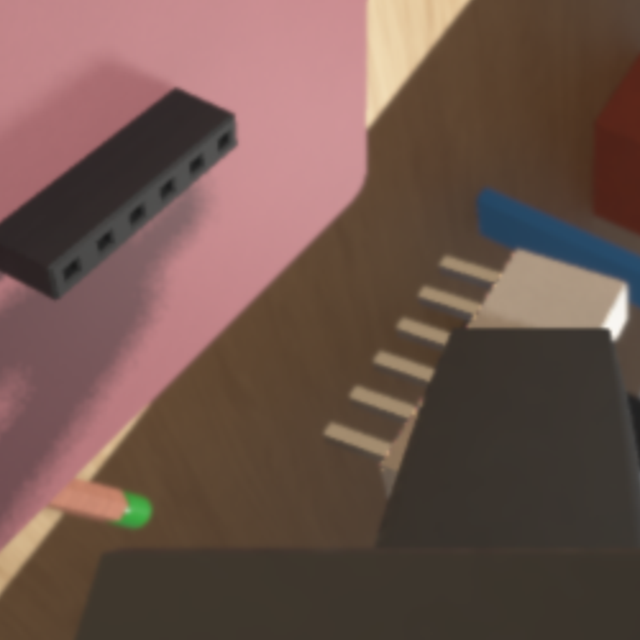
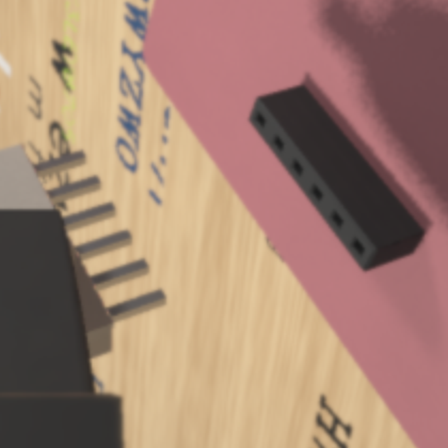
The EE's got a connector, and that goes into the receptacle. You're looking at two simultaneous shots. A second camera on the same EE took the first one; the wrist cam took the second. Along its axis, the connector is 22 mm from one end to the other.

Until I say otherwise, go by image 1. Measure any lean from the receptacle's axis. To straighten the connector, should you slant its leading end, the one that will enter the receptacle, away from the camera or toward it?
toward
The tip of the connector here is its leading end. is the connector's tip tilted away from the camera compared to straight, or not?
yes
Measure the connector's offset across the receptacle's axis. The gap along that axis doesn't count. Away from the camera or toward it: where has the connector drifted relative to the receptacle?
Away from it
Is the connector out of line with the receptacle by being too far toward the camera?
No
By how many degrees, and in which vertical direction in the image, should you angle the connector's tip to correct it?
7° up
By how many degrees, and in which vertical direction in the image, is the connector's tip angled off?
7° down
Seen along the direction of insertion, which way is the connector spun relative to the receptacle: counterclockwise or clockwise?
It's spun counterclockwise.
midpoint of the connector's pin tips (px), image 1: (388, 343)
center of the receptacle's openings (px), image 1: (153, 202)
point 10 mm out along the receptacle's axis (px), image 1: (224, 237)
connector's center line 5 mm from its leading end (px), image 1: (429, 357)
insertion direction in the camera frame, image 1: [-0.89, -0.38, 0.25]
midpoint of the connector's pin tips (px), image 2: (121, 222)
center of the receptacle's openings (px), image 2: (306, 181)
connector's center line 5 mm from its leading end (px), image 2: (87, 233)
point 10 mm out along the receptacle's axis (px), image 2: (250, 199)
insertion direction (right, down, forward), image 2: [0.89, -0.22, 0.40]
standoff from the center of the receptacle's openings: 32 mm
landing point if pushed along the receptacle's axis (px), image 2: (314, 160)
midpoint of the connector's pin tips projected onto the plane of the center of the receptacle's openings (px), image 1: (157, 230)
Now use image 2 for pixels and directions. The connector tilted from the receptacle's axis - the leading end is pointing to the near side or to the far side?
near side
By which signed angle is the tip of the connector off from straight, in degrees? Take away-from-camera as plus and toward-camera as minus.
-7°
